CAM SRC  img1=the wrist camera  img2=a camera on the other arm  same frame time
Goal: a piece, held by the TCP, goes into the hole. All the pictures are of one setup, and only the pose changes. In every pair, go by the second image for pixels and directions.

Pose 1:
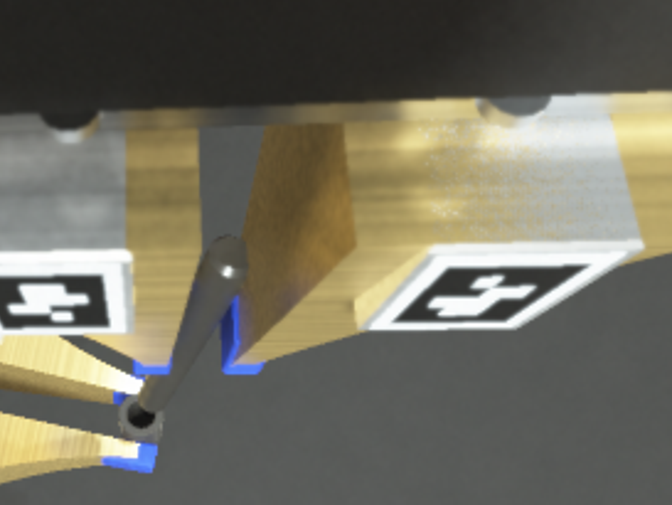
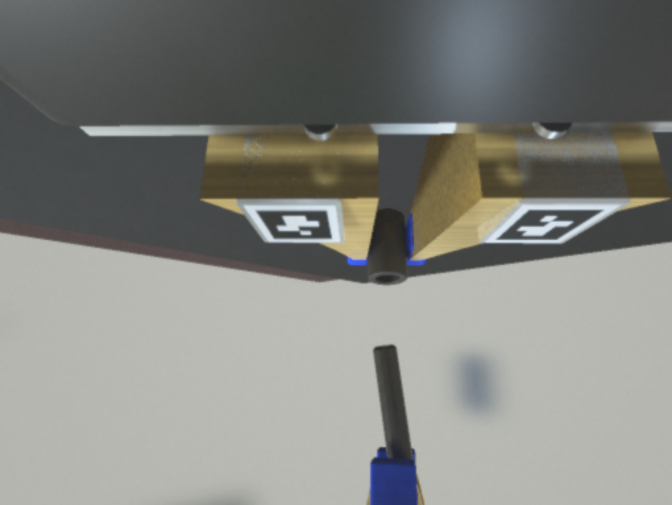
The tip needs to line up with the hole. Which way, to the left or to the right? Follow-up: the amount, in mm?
Right, 1.9 mm
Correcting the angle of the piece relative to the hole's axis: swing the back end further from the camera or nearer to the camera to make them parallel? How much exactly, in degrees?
Nearer, 10.8°
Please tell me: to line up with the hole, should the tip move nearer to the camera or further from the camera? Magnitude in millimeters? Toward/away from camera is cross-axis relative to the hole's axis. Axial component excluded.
Nearer, 3.2 mm
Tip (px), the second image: (384, 345)
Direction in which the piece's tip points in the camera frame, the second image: [-0.13, -0.98, 0.16]

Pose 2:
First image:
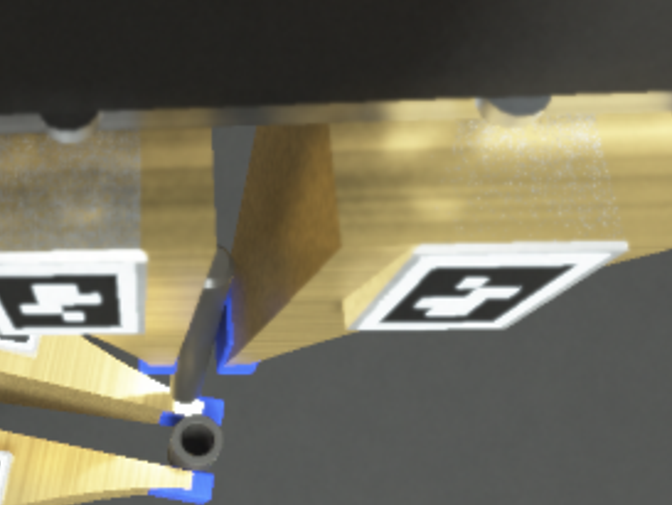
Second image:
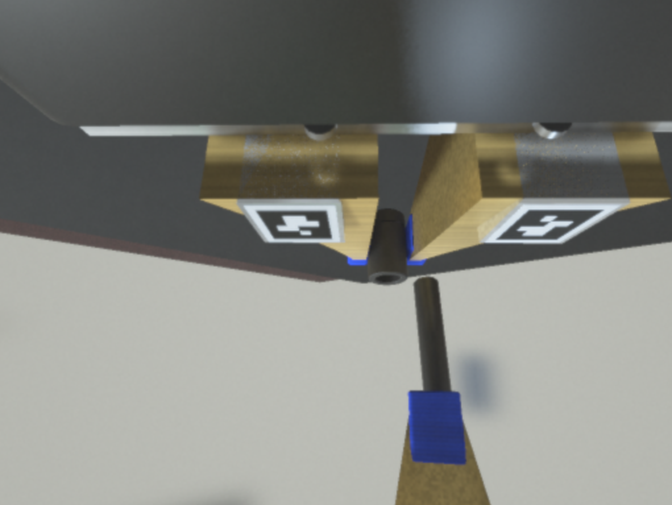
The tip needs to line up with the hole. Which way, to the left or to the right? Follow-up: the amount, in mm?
Left, 13.2 mm
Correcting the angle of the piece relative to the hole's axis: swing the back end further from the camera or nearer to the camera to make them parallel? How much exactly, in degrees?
Further, 0.4°
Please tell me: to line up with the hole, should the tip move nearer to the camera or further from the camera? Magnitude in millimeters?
Further, 3.3 mm
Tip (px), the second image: (425, 279)
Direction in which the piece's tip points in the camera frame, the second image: [-0.01, -0.94, 0.34]

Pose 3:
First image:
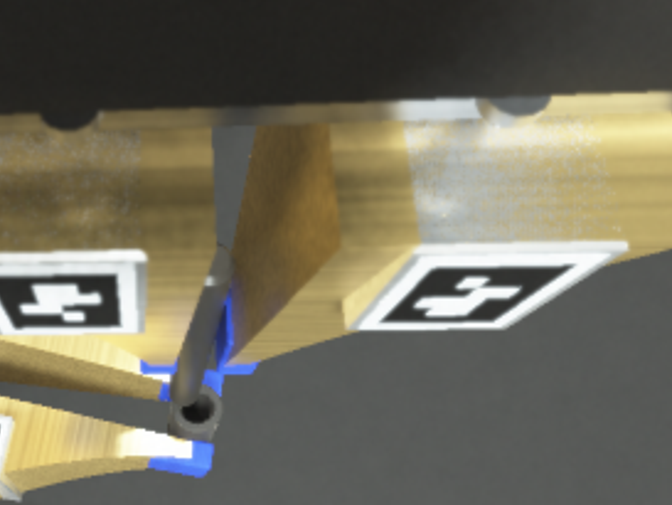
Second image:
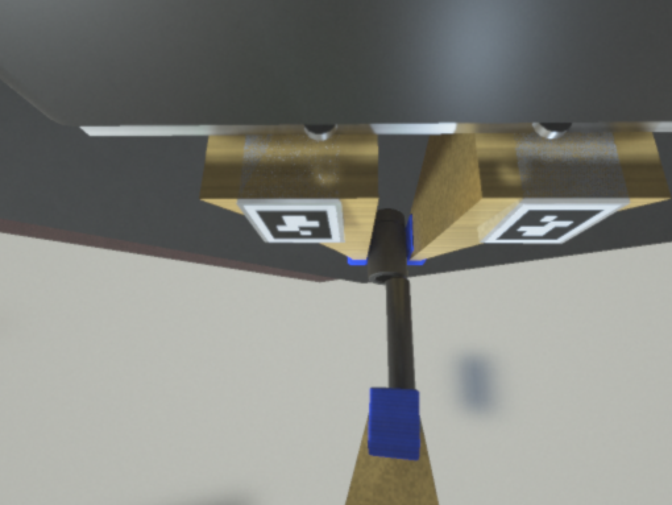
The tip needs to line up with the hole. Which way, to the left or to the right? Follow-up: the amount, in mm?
Left, 3.5 mm
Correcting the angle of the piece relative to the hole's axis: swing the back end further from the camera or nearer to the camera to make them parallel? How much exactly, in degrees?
0.0°
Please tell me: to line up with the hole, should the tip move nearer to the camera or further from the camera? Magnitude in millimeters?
Further, 3.8 mm
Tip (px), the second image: (397, 279)
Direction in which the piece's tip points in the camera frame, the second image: [0.02, -0.95, 0.33]

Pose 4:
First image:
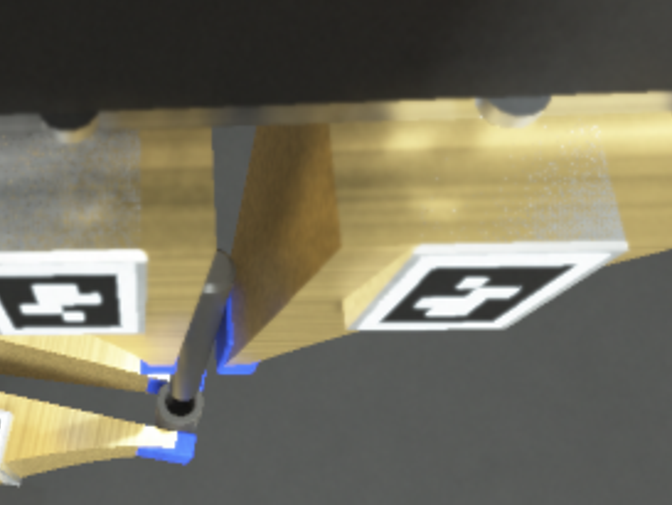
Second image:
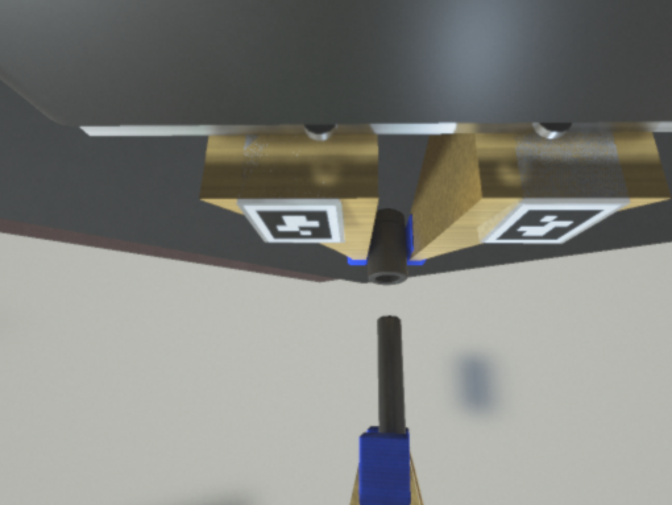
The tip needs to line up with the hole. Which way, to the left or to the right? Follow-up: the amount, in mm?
0.0 mm
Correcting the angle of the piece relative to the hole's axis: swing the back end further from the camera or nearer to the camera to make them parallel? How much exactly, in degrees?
0.0°
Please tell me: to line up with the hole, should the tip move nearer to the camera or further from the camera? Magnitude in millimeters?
0.0 mm
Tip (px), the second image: (389, 317)
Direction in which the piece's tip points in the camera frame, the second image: [0.02, -0.95, 0.33]
